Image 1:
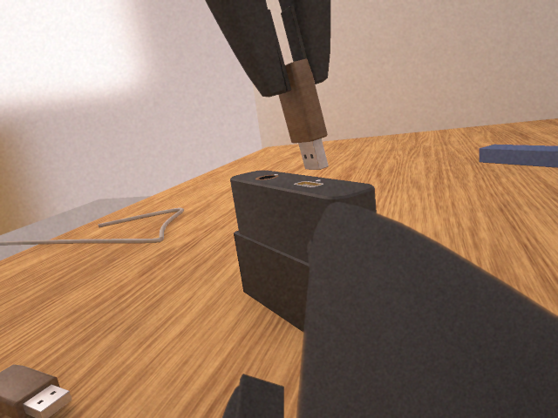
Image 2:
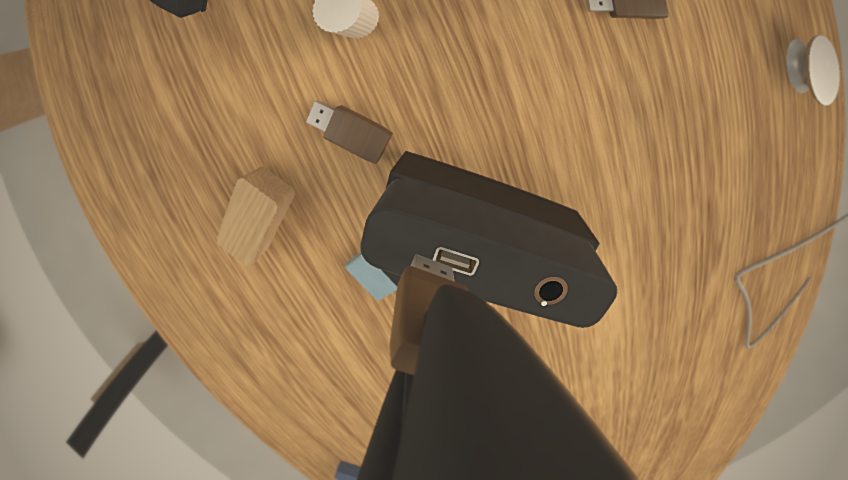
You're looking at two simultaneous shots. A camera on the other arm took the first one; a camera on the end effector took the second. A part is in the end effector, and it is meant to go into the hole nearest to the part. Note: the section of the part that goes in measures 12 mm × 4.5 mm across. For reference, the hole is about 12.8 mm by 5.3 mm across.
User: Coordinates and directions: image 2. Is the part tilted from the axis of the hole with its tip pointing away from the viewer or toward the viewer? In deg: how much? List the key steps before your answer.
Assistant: If it were straight, the part would be seen about 33° from end-on
It's seen about 28° from end-on
Its back end leans 33 - 28 = 5° toward the viewer, so its tip points away from the viewer
So: Away, 5°
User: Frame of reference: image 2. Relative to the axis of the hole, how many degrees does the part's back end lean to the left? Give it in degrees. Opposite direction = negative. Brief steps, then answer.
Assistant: Tip at (431, 266)
10 mm back along its center line: (432, 283)
If it were straight, that would be at (427, 285)
The difference has a component of 4.0 px to the right
At about 3.64 px/mm, that's 4.0 / 3.64 = 1.1 mm
Its back end leans asin(1.1 / 10) = 6° that way, so its tip points to the left
So: -6
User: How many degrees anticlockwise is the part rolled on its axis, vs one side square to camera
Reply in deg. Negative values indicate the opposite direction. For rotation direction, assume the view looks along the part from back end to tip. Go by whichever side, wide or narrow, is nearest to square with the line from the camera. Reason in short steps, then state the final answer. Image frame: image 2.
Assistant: Across its tip, its midline runs from (412, 259) to (449, 273)
Square to the camera, that would run from (411, 267) to (451, 265)
So it's rolled about 25° clockwise
So: -25
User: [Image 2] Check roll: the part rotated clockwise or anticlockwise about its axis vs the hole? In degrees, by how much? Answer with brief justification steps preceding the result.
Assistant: Across its tip, its midline runs from (412, 259) to (449, 273)
Matched to the hole, that would run from (412, 261) to (450, 271)
So it's rolled about 6° clockwise
So: Clockwise, 6°
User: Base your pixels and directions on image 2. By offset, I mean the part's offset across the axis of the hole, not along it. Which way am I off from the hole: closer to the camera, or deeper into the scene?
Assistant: Closer to the camera.
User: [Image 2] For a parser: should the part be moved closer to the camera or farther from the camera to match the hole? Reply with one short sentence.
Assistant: It should be moved farther from the camera.
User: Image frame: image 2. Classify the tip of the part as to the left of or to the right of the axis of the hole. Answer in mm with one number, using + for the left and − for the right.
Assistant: 7.3
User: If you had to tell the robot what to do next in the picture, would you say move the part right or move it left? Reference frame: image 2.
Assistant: I'd say move it right.
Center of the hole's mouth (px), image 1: (308, 184)
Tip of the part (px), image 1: (316, 168)
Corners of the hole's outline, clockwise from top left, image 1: (295, 183), (304, 181), (322, 184), (312, 186)
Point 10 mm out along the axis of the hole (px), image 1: (305, 161)
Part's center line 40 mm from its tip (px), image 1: (290, 70)
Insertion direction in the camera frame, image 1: [0.13, 0.96, 0.24]
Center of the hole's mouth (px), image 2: (455, 261)
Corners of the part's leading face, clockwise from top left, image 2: (415, 253), (452, 267), (446, 279), (410, 265)
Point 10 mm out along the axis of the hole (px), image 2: (454, 279)
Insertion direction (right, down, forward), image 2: [0.12, -0.47, 0.88]
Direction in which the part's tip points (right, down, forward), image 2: [0.00, -0.40, 0.92]
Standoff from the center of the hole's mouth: 7.5 mm
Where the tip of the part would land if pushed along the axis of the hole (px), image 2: (433, 254)
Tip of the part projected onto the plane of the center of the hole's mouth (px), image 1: (318, 185)
